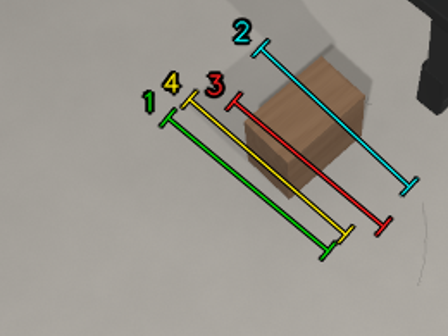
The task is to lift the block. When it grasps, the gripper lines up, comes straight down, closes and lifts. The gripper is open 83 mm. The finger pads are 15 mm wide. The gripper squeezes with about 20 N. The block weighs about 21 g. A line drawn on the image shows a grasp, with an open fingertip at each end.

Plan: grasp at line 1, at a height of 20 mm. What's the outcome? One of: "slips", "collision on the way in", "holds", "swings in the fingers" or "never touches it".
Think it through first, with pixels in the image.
Open fingertips: [167, 117] and [328, 250]
Way in: clear.
Between the pads: nothing. They close 4 mm to the side of it.
Answer: never touches it
